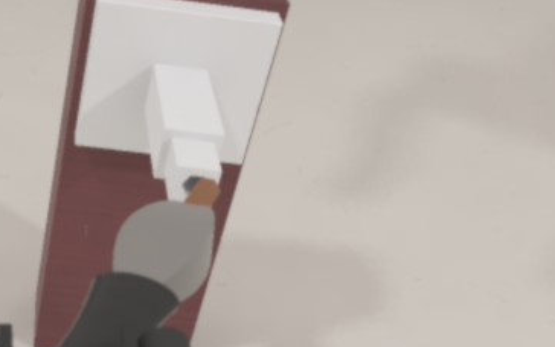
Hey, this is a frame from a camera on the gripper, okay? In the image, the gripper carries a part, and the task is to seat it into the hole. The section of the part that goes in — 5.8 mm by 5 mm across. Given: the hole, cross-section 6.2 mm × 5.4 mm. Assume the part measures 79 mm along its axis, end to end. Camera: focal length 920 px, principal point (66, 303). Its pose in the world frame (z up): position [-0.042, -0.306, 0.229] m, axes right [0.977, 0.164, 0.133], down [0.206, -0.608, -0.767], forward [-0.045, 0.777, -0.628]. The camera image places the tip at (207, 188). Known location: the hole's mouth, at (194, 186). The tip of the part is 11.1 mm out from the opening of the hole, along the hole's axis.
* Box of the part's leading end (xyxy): [195, 176, 220, 199]
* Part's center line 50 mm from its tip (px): (120, 315)
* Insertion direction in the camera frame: [0.00, -0.63, 0.77]
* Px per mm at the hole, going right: 4.5
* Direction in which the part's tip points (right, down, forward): [0.41, -0.52, 0.75]
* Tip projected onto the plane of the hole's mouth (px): (201, 161)
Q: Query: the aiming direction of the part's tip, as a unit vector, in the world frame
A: [0.26, 0.97, -0.02]
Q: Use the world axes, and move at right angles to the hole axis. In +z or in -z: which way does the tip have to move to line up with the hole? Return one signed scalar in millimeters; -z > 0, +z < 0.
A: 6
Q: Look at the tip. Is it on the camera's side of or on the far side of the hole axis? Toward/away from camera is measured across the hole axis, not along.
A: Camera's side
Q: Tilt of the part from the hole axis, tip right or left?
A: Right
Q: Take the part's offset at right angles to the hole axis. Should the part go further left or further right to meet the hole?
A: left
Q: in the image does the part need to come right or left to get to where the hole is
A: left
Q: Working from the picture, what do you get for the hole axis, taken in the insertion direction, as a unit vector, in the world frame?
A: [-0.17, 0.99, 0.00]
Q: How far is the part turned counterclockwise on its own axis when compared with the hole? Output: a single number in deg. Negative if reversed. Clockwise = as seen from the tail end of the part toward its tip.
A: 9
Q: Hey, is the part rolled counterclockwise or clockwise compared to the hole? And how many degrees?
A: Counterclockwise, 9°
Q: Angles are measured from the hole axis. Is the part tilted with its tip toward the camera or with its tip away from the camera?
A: It's tilted 11° with its tip away from the camera.
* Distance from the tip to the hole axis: 6 mm
